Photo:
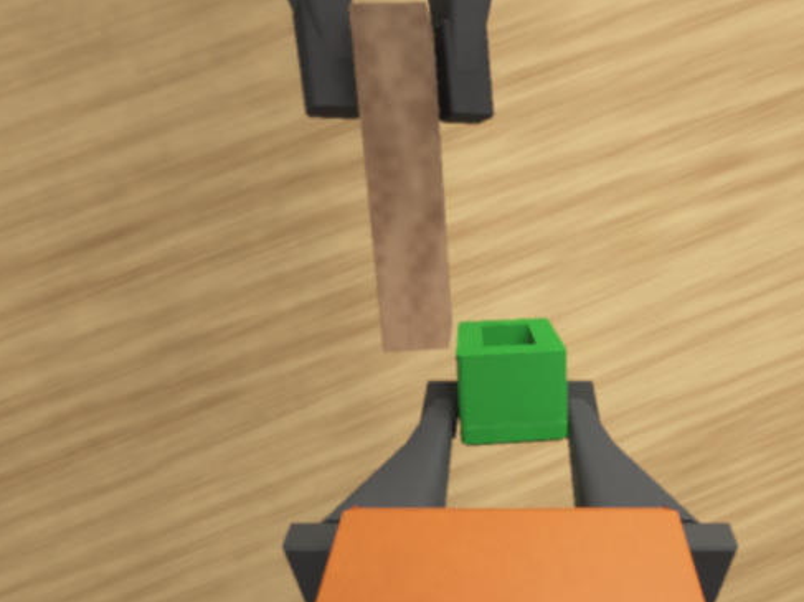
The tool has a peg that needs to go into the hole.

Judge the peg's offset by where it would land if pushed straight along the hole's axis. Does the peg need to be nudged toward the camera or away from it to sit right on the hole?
Away from it
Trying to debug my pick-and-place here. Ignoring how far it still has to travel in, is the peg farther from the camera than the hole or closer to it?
Closer
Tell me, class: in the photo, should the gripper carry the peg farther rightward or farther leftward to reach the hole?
It should carry it farther rightward.
